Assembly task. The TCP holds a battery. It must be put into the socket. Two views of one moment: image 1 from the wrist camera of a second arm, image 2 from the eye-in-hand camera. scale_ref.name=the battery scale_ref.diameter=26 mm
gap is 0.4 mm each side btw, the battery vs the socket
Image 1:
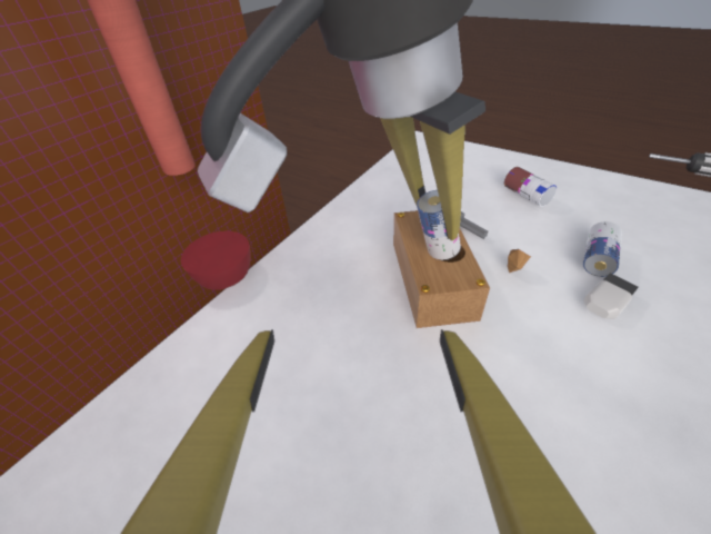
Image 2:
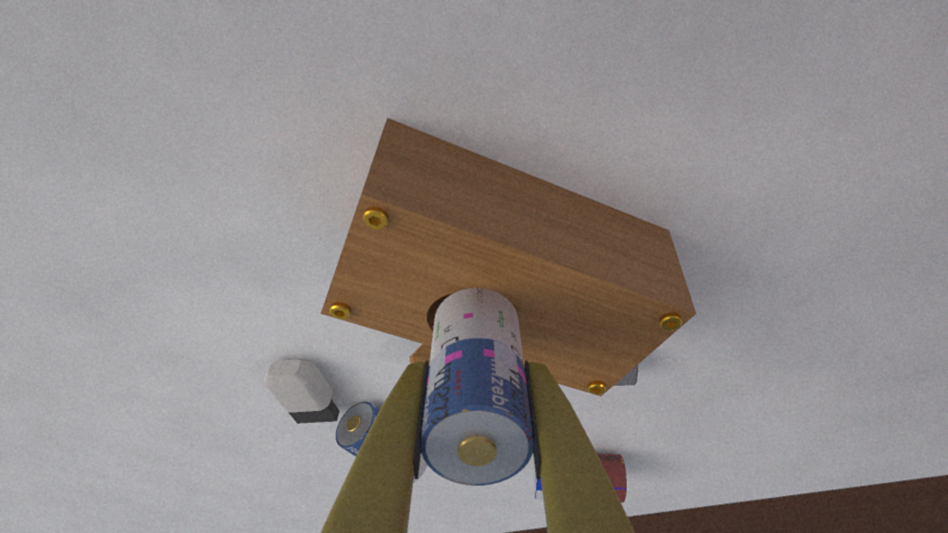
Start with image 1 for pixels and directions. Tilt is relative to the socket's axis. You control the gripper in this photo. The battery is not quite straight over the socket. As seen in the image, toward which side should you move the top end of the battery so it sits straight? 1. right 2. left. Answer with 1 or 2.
1
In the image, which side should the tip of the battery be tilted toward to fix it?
Left
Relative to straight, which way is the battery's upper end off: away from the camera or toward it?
Its upper end is off toward the camera.
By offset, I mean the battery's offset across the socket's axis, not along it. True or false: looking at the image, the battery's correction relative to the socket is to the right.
True
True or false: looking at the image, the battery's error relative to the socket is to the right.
False
